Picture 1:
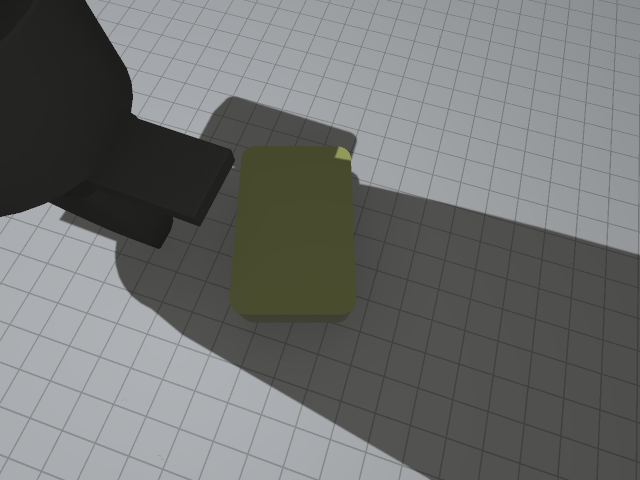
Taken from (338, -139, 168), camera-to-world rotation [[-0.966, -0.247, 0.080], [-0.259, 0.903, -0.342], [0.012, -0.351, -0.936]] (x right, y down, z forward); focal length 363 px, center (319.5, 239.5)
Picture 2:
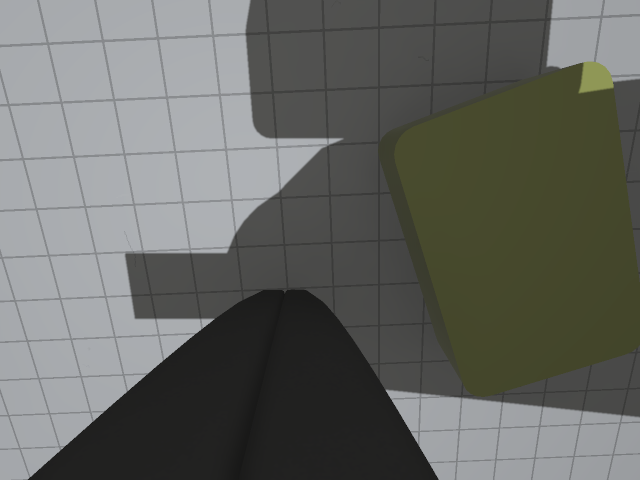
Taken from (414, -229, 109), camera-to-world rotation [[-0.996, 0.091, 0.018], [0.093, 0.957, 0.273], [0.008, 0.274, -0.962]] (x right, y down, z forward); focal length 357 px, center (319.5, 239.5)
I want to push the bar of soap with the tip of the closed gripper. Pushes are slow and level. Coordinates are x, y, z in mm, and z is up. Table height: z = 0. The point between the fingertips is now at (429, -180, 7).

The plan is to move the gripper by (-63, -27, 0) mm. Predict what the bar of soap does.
It slides, and turns clockwise by about 25° (seen from above).

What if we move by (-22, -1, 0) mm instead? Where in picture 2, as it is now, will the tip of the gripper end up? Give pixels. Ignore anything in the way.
(353, 296)
